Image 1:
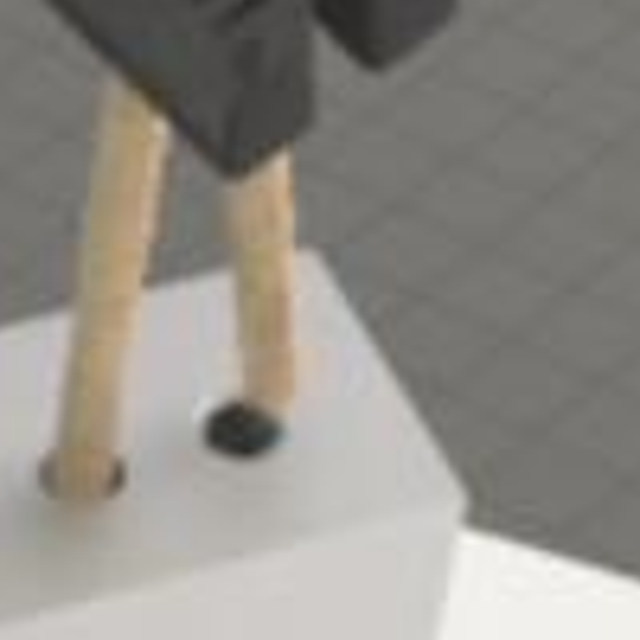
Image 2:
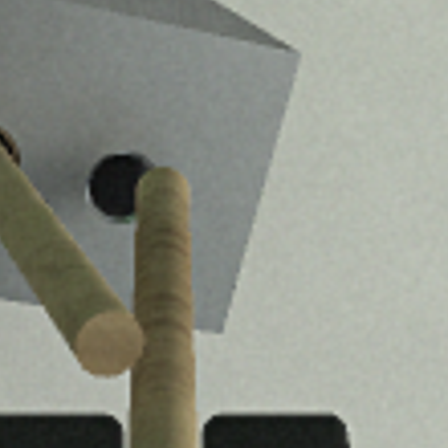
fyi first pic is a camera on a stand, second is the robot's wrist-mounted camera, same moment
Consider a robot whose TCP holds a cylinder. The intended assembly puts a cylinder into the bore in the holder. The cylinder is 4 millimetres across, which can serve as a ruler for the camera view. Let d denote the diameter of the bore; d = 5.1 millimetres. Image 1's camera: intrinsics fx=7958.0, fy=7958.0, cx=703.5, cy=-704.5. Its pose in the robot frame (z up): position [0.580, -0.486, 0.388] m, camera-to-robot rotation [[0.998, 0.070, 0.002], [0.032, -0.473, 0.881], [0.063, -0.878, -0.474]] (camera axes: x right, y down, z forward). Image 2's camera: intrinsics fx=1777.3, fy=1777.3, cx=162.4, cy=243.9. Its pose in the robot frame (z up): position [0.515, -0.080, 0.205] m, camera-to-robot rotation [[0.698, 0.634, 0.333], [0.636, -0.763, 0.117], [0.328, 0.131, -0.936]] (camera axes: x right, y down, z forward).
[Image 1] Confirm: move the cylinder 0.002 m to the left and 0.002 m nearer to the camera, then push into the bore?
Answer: Not yet. Tilt the cylinder's tail end 7 degrees to the right and 16 degrees further from the camera, pivoting on its tip. Then make that move, and slide it straight in.
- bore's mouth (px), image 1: (240, 426)
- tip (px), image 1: (271, 382)
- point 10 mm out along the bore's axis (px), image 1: (258, 320)
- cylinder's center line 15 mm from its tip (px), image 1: (262, 268)
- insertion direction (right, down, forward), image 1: [-0.15, 0.78, 0.61]
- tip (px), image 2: (162, 190)
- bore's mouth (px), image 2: (122, 187)
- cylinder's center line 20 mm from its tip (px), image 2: (162, 308)
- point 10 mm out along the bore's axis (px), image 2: (158, 227)
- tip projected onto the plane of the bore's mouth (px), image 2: (154, 181)
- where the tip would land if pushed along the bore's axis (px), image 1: (267, 408)
